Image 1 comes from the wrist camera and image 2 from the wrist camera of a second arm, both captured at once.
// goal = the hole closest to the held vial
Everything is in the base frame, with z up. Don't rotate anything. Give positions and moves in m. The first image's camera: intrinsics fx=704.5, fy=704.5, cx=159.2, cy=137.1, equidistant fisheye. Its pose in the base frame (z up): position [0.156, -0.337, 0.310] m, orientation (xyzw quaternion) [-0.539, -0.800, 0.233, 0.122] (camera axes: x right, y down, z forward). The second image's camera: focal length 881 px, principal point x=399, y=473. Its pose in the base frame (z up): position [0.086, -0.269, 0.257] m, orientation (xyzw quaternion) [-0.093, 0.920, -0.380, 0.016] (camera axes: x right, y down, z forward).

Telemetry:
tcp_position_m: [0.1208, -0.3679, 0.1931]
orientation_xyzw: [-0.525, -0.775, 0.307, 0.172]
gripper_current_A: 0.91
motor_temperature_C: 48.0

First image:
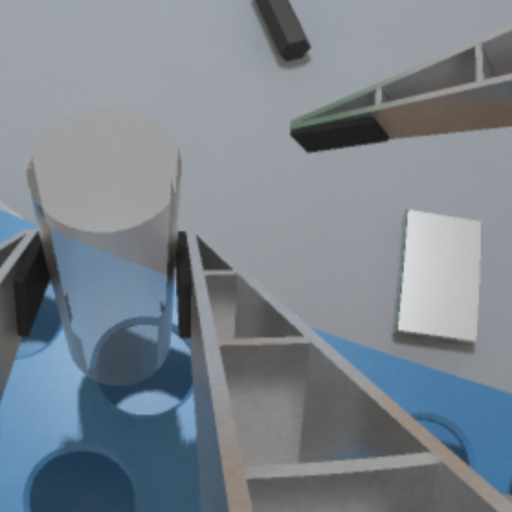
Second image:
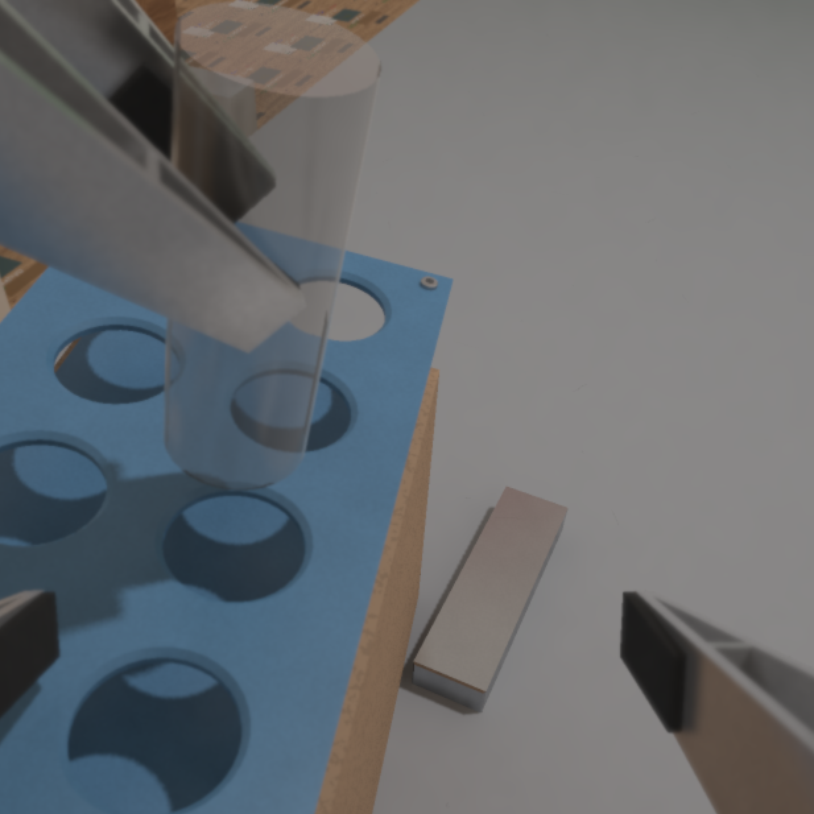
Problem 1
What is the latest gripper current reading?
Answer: 0.91 A
